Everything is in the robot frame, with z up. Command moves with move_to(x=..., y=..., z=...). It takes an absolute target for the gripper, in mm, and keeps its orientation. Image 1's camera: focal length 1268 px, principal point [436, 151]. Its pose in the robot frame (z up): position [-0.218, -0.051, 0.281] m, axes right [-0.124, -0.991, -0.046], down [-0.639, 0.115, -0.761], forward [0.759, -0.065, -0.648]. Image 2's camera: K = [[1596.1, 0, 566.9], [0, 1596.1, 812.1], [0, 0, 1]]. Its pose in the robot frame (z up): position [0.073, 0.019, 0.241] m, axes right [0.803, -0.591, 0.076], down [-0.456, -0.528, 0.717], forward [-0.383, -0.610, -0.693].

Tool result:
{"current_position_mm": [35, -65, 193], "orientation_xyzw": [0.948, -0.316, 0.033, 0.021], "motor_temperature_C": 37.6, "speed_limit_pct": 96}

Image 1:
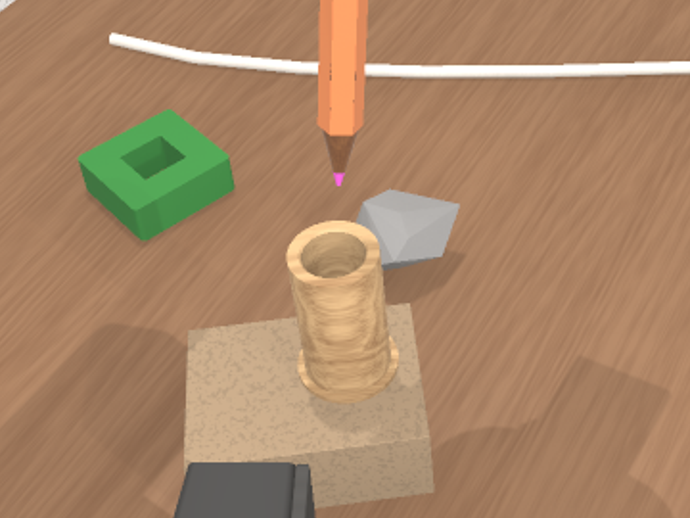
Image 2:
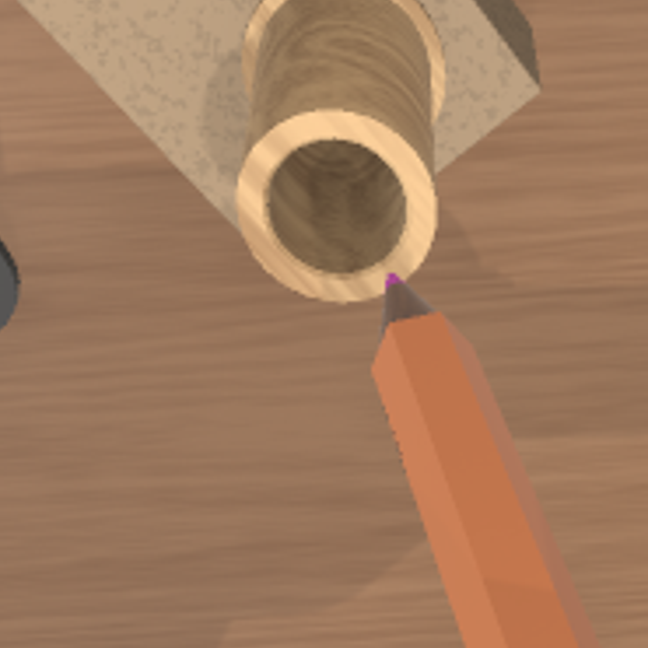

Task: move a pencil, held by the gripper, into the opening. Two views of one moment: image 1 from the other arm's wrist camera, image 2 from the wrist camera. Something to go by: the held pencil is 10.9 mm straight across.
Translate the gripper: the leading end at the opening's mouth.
move_to(x=30, y=-62, z=175)
